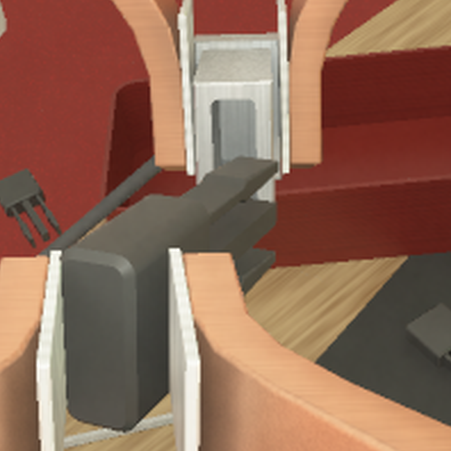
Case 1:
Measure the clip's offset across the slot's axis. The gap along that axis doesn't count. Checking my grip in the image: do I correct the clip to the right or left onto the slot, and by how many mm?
Left, 3.8 mm

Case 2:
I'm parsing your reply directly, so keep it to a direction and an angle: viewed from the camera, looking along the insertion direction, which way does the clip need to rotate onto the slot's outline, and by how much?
counterclockwise 3°

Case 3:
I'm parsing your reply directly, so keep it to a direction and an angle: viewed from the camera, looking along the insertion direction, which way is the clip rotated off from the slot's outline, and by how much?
clockwise 3°

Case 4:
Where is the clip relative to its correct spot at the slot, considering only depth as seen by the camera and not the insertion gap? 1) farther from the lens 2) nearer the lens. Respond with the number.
1

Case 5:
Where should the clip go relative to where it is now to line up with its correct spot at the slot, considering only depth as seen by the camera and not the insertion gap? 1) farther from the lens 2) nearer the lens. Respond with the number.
2

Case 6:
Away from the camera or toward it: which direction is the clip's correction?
Toward the camera.

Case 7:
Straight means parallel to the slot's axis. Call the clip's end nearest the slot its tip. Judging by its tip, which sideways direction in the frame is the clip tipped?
Right

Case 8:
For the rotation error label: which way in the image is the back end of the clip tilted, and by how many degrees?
Left, 20°
